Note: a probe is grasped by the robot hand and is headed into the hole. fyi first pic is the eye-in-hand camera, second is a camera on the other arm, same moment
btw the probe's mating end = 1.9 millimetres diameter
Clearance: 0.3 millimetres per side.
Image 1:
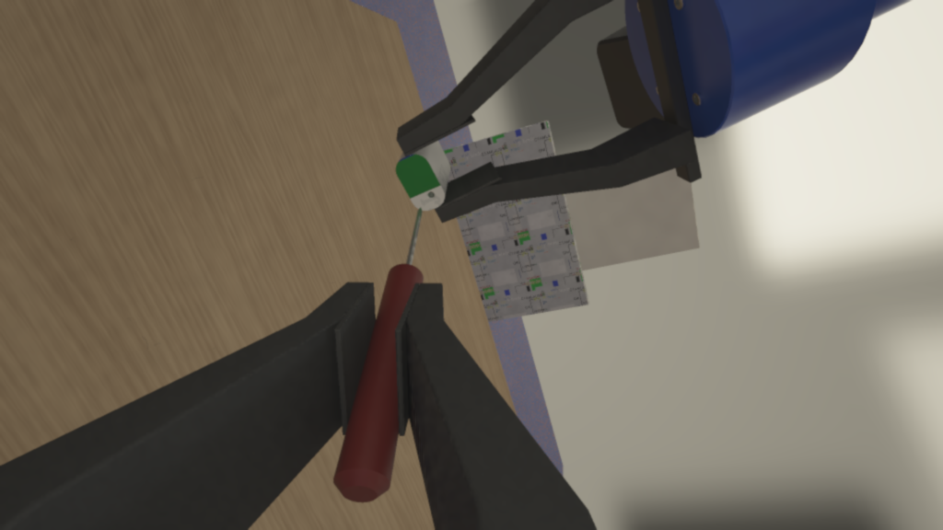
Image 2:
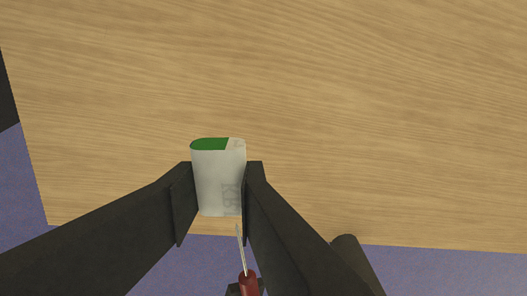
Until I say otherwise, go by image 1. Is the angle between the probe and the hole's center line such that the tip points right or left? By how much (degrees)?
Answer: Left, 2.1 deg

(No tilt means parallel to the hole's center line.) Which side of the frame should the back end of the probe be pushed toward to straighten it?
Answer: Left

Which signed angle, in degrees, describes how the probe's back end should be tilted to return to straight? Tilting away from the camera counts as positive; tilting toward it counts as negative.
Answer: -5.3°

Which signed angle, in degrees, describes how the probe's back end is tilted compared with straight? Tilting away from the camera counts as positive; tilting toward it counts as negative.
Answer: +5.3°

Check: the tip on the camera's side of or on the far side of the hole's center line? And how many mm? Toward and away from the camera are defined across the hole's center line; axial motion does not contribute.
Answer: Far side, 1.1 mm

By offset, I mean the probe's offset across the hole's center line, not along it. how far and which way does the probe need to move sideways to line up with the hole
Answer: 2.5 mm right
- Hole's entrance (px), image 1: (431,195)
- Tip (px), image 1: (420,207)
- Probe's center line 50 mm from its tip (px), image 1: (401,299)
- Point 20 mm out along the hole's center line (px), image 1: (425,217)
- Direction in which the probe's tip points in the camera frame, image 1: [0.00, -0.61, 0.80]
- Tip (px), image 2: (236,223)
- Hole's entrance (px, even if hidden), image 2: (236,208)
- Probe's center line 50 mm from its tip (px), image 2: (249,287)
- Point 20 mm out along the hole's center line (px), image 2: (238,241)
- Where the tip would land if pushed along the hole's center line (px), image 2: (234,205)
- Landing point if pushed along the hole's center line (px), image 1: (424,195)

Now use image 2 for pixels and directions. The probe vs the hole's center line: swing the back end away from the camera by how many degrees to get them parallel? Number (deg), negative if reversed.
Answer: -1.1

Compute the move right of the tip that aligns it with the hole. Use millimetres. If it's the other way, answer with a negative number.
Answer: +0.5

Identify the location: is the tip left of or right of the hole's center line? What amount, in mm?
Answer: Left, 0.5 mm
